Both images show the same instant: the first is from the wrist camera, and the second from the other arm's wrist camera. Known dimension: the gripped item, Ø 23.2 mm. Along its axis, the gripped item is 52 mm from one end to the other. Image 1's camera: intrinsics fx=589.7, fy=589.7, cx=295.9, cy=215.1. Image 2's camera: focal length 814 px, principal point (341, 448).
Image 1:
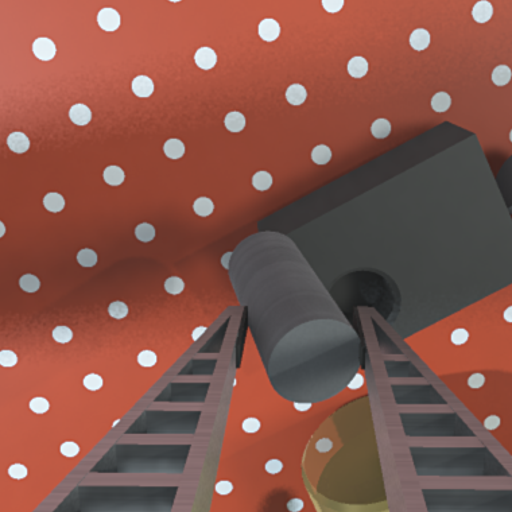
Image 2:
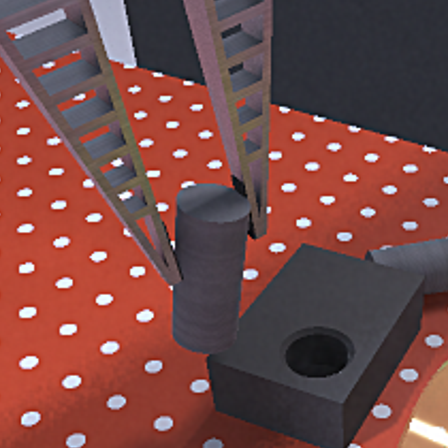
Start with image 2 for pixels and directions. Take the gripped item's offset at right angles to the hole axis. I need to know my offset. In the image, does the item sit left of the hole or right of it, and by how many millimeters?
Left of it, 40 mm
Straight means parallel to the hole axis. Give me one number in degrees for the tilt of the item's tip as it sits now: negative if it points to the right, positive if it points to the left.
+11°
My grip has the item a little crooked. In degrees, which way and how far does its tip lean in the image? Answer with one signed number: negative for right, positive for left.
11°
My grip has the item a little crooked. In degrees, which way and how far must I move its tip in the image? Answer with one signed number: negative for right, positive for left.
-11°
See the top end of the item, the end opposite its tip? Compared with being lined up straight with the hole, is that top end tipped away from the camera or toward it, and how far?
Away from the camera, 2 degrees.
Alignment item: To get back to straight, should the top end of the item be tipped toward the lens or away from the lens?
The top end should be tipped 2° toward the lens.
